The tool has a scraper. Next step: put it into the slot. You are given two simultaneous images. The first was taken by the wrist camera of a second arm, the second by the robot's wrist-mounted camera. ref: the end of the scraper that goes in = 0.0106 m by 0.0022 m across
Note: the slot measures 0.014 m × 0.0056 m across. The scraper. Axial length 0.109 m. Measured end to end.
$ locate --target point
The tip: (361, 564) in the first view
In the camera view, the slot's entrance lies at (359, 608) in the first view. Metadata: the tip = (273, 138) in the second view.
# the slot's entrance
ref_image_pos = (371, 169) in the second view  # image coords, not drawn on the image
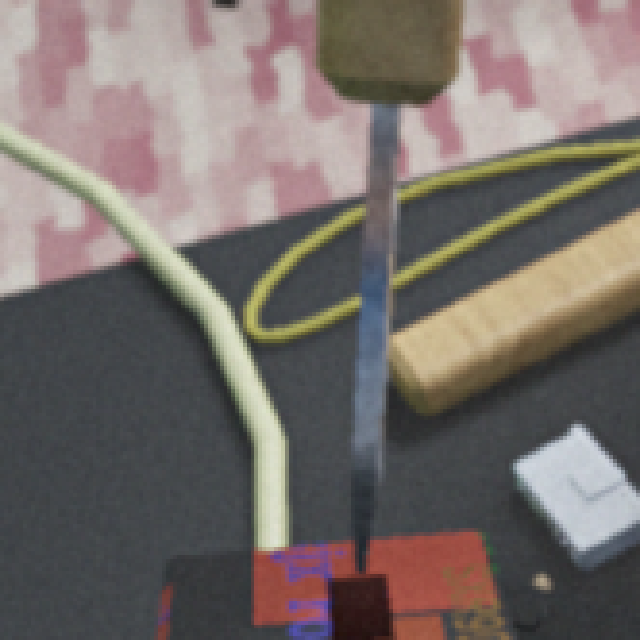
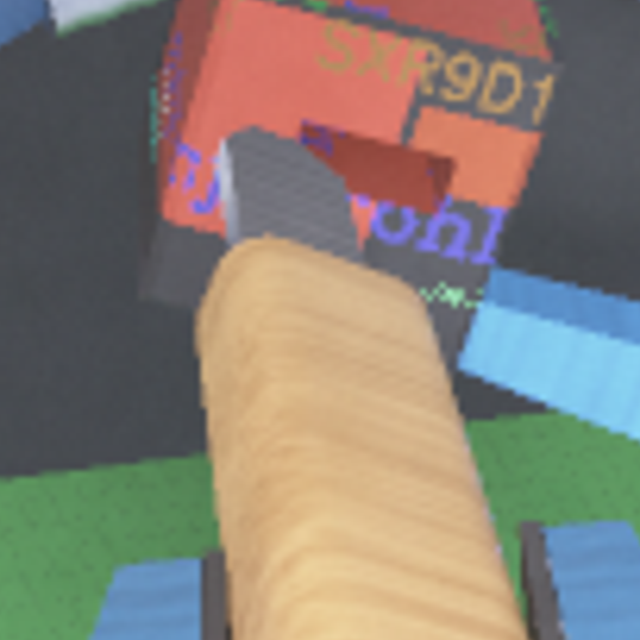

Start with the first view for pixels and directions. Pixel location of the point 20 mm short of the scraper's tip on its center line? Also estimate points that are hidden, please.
(374, 344)
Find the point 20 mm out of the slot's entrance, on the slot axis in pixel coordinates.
(342, 381)
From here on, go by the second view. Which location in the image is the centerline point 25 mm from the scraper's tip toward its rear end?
(295, 244)
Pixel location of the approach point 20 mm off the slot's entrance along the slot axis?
(388, 280)
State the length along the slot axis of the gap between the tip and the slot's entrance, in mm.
0.2 mm
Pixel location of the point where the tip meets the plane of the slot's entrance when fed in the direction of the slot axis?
(273, 137)
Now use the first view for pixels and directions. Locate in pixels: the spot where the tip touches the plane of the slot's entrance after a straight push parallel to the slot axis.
(361, 567)
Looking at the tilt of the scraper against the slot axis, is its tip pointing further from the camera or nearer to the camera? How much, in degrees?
0°
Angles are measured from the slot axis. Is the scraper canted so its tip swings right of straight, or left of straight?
Left
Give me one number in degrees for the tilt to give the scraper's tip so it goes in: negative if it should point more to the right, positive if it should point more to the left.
-7°
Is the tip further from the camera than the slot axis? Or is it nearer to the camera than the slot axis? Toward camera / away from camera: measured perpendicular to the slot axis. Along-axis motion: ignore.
further
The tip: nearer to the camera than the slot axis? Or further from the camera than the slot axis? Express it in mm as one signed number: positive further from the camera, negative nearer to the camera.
9.0
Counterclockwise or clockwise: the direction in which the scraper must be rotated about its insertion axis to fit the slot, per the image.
counterclockwise
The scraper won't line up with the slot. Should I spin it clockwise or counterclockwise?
Spin it 6° counterclockwise.
